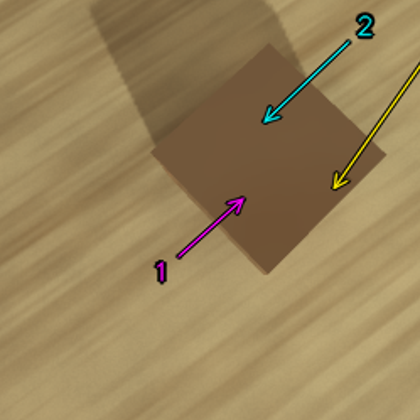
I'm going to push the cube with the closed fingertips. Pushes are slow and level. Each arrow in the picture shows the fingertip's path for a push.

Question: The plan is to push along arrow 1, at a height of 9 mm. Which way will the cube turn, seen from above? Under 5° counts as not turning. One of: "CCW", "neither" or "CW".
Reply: neither
